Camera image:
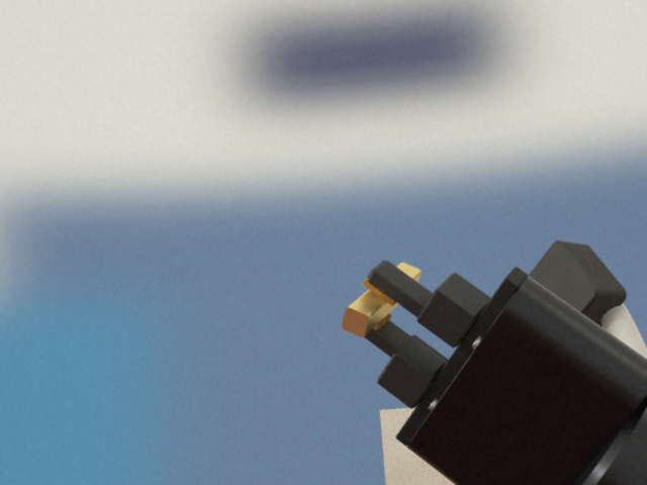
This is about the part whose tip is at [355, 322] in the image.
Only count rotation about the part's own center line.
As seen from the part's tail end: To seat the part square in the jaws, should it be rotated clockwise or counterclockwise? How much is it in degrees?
14° counterclockwise

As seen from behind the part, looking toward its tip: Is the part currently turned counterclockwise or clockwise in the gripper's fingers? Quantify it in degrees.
14° clockwise
